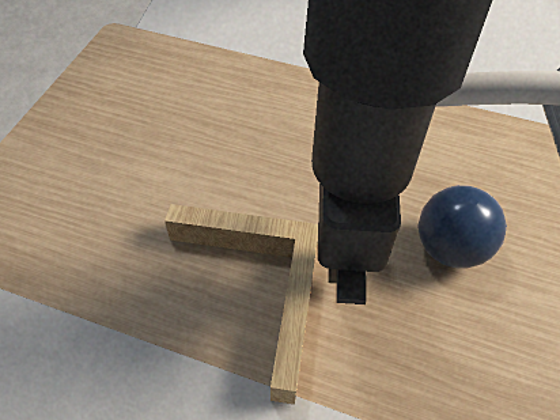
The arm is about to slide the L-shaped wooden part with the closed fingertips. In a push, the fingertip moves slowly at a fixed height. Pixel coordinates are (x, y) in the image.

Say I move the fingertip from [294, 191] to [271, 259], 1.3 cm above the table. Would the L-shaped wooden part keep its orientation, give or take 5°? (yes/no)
yes
